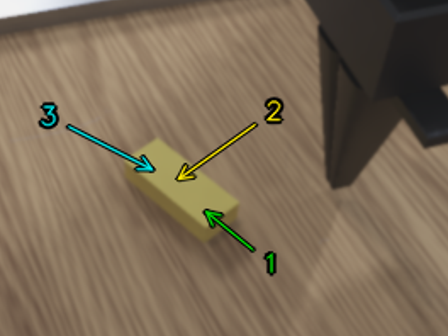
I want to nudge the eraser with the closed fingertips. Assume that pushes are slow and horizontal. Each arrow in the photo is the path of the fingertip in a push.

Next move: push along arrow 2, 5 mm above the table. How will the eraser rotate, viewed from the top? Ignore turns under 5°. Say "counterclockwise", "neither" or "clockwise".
counterclockwise
